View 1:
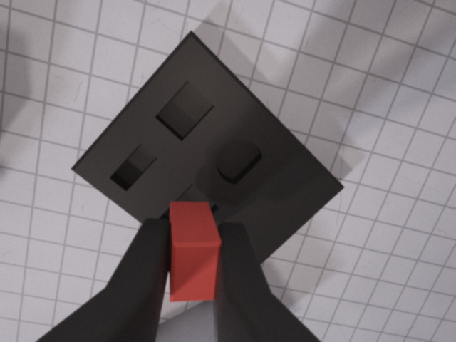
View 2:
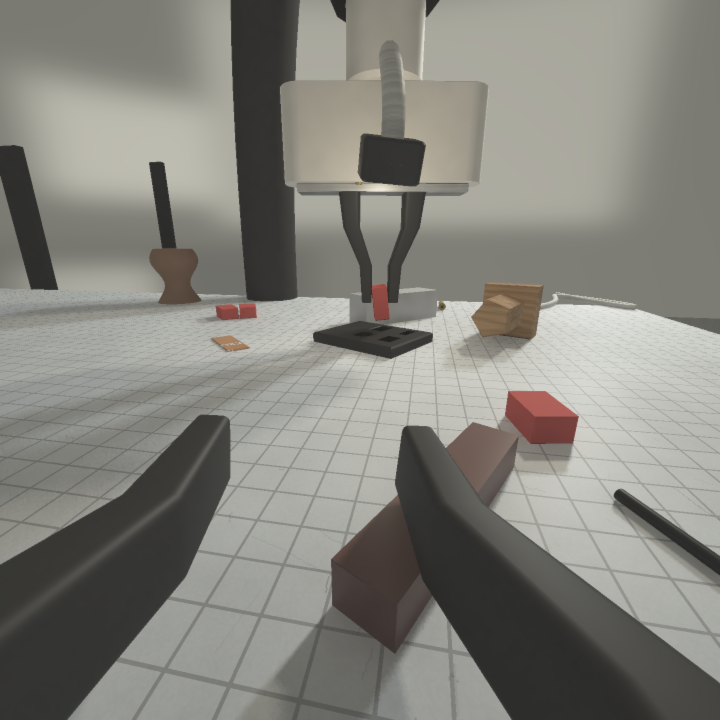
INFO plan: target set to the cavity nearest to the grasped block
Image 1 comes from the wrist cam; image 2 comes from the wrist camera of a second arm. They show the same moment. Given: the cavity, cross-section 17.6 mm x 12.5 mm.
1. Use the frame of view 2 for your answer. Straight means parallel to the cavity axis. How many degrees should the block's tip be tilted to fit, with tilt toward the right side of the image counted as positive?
-7.0°
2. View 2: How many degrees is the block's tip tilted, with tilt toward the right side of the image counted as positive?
7.0°
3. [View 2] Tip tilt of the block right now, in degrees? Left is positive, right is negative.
-7.0°
